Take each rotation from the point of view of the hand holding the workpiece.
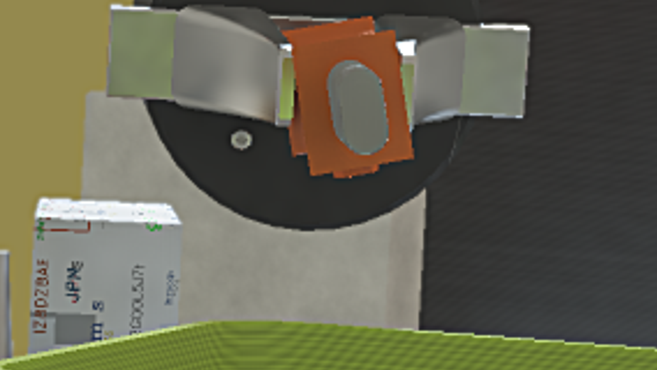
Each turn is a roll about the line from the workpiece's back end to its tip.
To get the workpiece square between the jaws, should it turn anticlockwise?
yes
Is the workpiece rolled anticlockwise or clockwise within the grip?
clockwise
